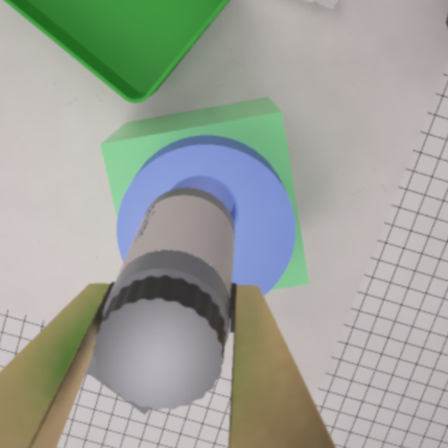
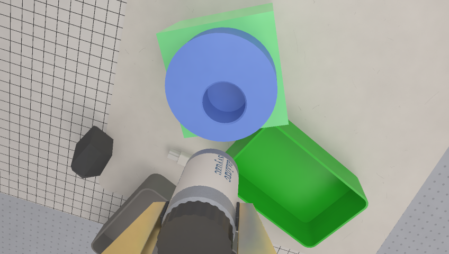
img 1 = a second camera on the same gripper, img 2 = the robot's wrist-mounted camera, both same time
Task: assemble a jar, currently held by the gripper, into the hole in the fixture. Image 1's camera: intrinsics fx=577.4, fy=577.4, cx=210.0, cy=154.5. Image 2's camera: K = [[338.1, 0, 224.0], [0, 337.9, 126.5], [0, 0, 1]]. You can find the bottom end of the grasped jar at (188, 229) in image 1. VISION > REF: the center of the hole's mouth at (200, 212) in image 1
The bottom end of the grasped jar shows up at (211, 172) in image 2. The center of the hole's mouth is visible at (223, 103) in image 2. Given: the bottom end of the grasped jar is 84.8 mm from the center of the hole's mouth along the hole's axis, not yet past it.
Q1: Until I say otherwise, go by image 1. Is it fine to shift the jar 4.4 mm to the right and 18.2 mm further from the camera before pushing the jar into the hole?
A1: No. Swing the jar's back end 2° to the right and 7° nearer to the camera, pivoting on its leading end. Then make that move, and push it straight in.
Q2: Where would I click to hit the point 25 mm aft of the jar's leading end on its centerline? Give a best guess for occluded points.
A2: (181, 258)
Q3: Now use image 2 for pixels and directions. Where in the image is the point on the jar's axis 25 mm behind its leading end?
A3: (207, 190)
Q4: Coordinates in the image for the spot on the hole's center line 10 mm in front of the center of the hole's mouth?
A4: (222, 107)
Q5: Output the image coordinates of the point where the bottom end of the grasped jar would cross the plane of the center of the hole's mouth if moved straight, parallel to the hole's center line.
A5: (226, 123)
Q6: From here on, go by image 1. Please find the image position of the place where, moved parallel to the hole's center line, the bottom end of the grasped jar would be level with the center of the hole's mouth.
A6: (196, 179)
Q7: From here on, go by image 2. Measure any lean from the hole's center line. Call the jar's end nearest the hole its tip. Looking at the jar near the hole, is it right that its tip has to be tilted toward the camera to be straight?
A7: Yes
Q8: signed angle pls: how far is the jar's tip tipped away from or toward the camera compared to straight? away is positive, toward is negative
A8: +7°
